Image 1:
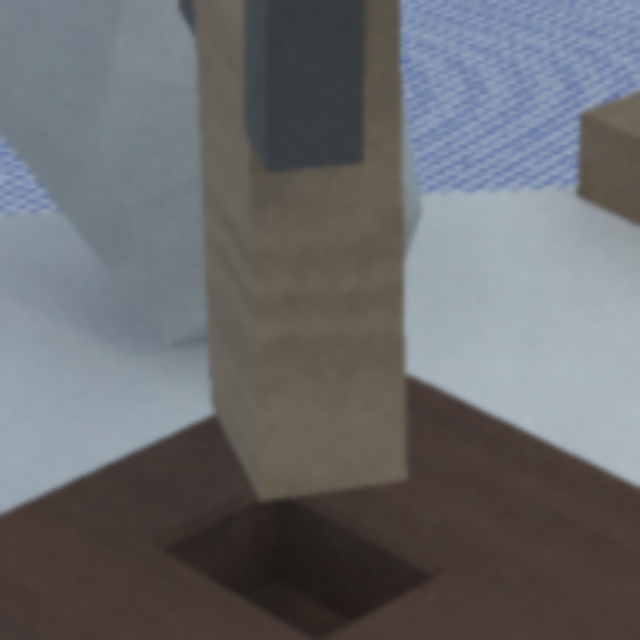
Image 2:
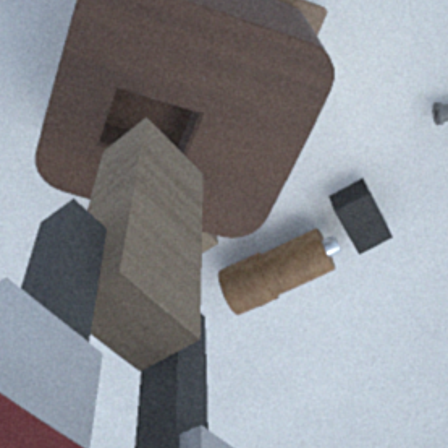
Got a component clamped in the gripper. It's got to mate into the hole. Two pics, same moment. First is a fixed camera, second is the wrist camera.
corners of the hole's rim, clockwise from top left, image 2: (116, 89), (200, 114), (178, 167), (98, 143)
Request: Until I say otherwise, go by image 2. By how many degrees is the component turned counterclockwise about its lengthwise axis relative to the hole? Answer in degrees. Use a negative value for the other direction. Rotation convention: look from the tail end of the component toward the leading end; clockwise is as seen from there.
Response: -29
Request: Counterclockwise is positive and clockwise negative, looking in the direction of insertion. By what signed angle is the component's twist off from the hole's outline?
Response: -29°
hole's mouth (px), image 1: (296, 555)
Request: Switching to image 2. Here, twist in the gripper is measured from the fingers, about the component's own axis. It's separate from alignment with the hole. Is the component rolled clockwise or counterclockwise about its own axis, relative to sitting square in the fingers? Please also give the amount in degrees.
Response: 2 deg counterclockwise
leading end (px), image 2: (153, 162)
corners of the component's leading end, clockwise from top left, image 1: (210, 404), (347, 384), (406, 479), (261, 501)
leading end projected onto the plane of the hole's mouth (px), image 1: (305, 566)
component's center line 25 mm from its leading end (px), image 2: (145, 219)
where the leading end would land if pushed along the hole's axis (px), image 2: (154, 133)
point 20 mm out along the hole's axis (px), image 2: (145, 166)
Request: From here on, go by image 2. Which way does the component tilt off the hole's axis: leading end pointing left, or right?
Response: right
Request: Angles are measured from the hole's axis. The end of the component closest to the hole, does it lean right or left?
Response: It leans right.
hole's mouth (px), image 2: (148, 129)
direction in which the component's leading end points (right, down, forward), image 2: [0.14, -0.45, 0.88]
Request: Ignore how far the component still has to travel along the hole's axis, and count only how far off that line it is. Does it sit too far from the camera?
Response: Yes.
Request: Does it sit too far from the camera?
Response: Yes.
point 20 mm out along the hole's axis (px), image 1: (297, 395)
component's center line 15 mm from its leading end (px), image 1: (302, 314)
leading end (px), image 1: (306, 440)
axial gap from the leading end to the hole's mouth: 15.7 mm
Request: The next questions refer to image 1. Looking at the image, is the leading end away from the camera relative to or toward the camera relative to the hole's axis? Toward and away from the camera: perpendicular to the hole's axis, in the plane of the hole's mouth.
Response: toward
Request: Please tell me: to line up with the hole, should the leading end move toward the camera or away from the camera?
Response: away
